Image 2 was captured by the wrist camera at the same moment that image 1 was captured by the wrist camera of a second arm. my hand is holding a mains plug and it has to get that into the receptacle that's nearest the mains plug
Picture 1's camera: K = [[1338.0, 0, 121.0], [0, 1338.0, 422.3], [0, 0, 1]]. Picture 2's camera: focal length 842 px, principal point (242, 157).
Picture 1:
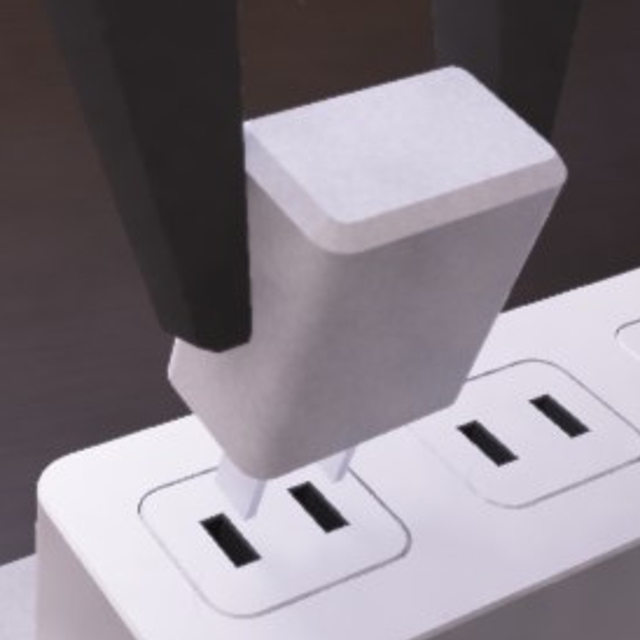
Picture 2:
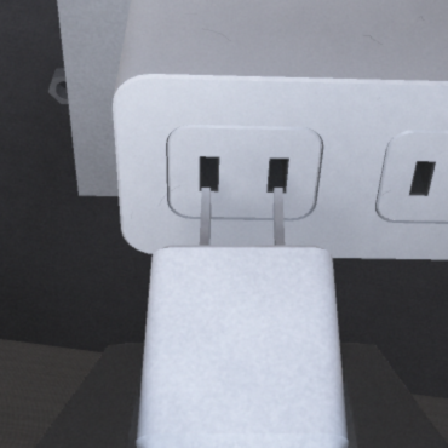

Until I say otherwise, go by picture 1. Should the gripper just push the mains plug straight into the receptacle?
No. Tilt the mains plug's tail end 6° to the left and 7° away from the viewer, pivoting on its tip. Roll it 2° clockwise, as seen from its tail end. Then push it straight in.
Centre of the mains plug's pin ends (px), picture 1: (278, 482)
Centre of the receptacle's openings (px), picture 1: (274, 522)
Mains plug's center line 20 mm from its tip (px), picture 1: (321, 365)
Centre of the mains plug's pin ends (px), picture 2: (242, 197)
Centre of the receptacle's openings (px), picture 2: (243, 175)
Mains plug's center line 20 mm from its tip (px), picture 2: (242, 293)
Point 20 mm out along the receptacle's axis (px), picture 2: (245, 252)
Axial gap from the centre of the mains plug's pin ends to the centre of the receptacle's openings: 6.6 mm
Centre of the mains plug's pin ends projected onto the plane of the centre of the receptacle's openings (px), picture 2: (241, 173)
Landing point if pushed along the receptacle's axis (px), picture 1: (270, 522)
